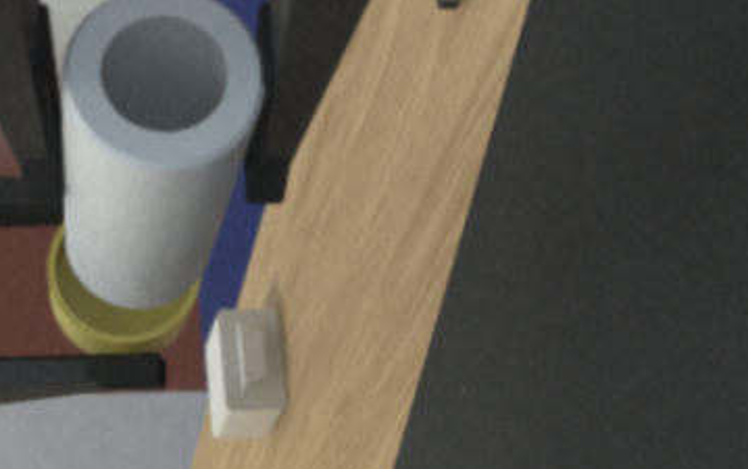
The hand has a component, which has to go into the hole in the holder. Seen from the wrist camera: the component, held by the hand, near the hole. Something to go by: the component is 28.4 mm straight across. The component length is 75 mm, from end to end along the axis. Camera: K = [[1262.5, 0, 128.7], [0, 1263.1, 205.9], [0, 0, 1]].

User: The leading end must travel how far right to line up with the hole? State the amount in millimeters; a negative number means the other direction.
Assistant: -2.1
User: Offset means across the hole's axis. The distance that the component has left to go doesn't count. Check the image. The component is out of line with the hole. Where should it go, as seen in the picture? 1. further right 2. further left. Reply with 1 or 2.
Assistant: 2
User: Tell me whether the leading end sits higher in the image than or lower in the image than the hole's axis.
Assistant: Higher
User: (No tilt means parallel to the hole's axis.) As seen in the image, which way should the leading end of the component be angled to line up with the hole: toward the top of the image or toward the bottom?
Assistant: top
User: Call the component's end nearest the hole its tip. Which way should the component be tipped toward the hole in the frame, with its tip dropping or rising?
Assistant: rising
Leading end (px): (138,238)
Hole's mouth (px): (124,267)
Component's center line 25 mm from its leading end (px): (145,194)
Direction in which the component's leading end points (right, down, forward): [-0.04, 0.33, 0.94]
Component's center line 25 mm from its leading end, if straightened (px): (144,201)
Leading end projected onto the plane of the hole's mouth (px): (134,261)
